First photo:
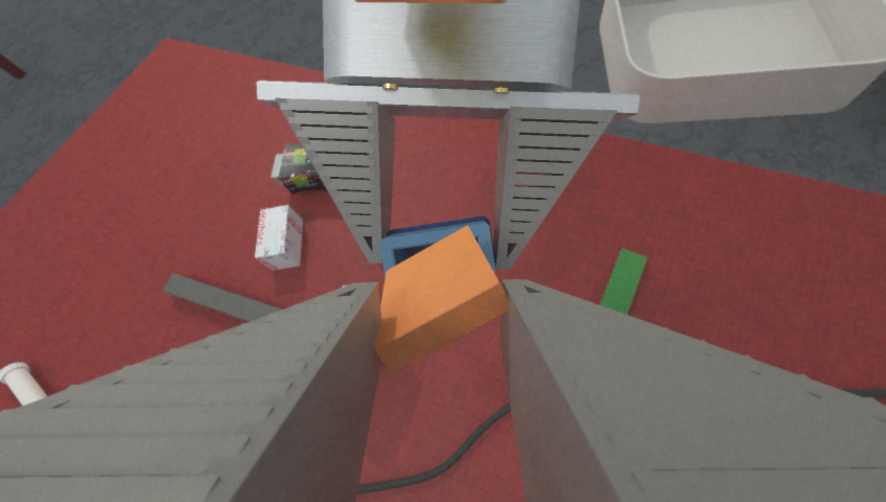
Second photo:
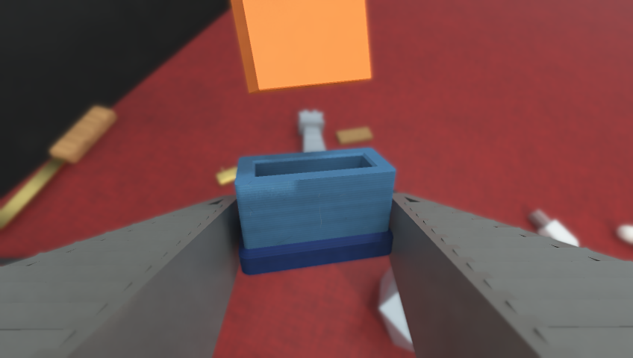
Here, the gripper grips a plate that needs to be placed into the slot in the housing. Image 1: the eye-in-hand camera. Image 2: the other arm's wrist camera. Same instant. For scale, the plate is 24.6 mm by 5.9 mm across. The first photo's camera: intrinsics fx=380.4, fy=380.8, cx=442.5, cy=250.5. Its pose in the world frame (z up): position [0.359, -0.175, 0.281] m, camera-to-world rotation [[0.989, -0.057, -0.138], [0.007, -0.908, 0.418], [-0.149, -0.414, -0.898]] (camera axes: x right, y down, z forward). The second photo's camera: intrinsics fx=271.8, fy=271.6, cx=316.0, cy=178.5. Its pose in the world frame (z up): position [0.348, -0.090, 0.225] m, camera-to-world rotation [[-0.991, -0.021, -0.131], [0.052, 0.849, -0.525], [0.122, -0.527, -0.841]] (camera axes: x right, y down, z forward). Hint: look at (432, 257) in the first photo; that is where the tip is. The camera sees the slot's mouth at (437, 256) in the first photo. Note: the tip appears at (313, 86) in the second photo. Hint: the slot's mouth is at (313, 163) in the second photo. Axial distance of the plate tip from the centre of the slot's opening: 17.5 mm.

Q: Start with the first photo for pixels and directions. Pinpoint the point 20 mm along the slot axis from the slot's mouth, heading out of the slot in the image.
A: (432, 267)

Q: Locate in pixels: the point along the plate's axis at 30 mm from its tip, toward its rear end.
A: (440, 309)

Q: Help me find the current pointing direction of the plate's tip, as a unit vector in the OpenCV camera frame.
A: [-0.08, -0.32, 0.94]

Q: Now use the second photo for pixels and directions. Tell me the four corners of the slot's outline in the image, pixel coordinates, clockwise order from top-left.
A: (254, 161), (362, 153), (374, 165), (254, 175)

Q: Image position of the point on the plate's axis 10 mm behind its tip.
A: (306, 30)

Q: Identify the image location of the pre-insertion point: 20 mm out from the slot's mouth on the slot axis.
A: (312, 71)

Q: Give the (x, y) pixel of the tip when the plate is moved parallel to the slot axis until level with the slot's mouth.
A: (314, 167)

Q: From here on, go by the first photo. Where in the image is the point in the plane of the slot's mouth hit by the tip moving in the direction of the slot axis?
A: (436, 248)

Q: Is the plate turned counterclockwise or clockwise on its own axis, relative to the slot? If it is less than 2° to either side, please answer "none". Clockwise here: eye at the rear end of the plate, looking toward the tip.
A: Counterclockwise

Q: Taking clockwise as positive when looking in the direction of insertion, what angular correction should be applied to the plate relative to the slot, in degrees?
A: 21°

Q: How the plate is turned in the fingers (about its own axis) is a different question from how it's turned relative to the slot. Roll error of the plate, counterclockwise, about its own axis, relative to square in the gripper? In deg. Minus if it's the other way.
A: 28

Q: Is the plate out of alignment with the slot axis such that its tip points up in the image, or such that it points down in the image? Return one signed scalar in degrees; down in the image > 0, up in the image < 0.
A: -11

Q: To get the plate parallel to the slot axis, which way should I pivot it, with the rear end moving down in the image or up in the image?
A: Up

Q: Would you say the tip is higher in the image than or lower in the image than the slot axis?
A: Higher

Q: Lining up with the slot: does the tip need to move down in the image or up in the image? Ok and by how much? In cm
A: Down, 0.24 cm

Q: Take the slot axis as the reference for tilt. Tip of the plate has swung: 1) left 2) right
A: 1

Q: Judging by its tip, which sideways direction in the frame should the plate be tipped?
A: Right
